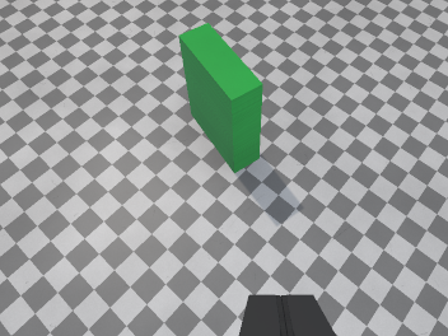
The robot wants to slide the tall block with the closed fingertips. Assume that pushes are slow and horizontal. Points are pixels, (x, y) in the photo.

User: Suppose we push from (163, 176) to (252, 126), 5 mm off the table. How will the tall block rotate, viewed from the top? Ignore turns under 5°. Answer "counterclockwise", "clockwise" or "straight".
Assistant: counterclockwise
